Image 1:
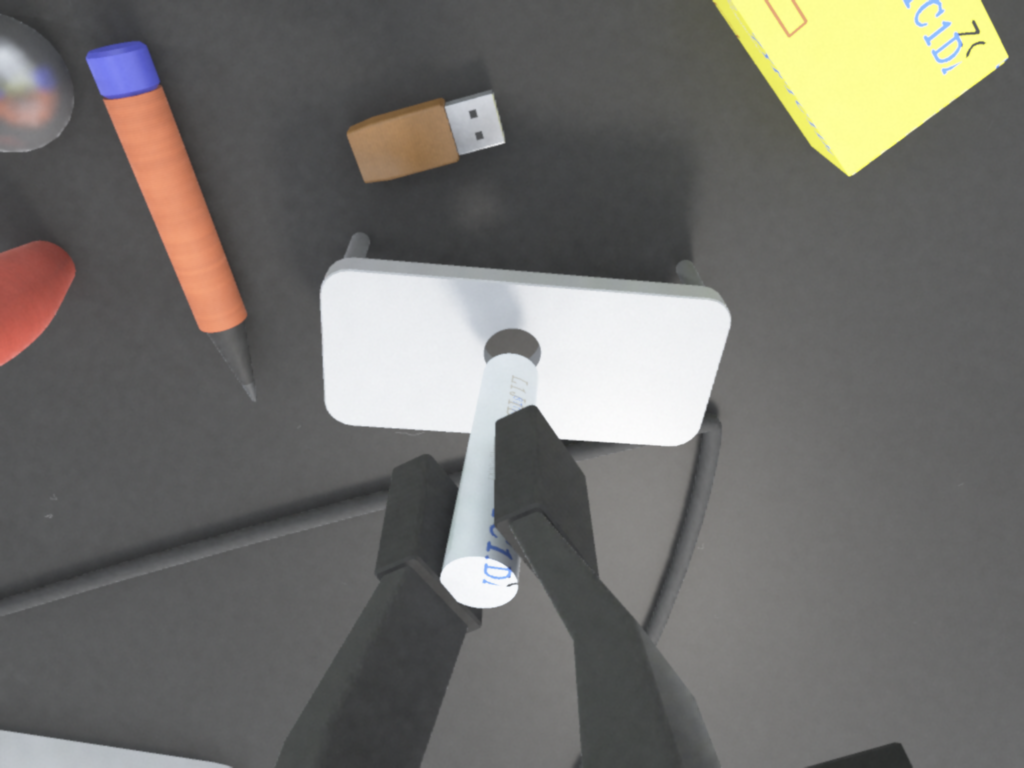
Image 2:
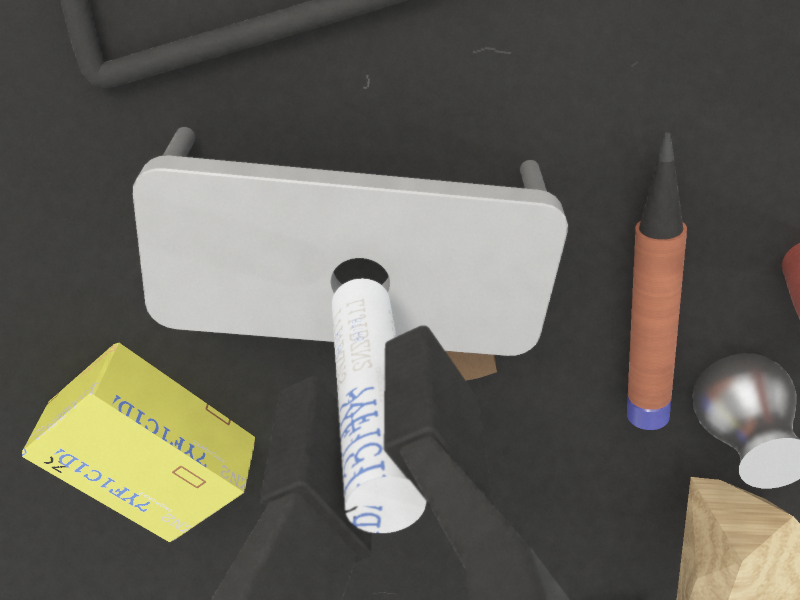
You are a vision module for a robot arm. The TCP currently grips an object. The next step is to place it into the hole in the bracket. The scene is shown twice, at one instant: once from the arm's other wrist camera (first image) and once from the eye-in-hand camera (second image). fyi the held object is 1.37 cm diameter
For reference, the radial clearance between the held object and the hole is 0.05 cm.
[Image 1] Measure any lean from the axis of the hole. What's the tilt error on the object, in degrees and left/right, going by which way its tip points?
7° right

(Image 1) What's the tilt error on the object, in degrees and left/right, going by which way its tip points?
7° right

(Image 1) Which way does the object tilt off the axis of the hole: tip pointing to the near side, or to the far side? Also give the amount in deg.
Near side, 2°

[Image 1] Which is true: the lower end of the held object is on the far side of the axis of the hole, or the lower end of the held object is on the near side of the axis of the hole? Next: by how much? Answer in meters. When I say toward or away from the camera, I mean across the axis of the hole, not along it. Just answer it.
Far side, 0.0008 m

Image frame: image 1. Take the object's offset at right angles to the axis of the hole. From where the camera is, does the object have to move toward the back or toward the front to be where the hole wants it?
front

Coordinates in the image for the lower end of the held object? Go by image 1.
[510, 377]

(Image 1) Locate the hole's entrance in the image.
[512, 353]

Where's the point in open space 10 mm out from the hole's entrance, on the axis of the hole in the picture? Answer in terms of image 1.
[513, 375]

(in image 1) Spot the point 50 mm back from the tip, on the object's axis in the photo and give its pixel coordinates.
[487, 530]

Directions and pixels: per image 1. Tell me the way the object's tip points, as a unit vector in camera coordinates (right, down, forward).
[0.09, -0.59, 0.80]

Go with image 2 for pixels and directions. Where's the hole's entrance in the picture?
[360, 283]

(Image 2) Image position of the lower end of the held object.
[360, 303]

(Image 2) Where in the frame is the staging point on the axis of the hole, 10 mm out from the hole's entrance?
[358, 307]

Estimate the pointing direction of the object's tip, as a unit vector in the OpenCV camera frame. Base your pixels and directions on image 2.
[-0.11, -0.55, 0.83]

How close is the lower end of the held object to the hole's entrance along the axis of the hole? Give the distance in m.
0.0096 m

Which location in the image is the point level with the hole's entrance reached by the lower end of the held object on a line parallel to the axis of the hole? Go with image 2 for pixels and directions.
[362, 280]

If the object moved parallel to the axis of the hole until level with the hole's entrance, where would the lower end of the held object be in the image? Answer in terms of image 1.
[510, 356]

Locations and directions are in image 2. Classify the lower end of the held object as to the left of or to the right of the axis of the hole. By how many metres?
Right, 0.0005 m
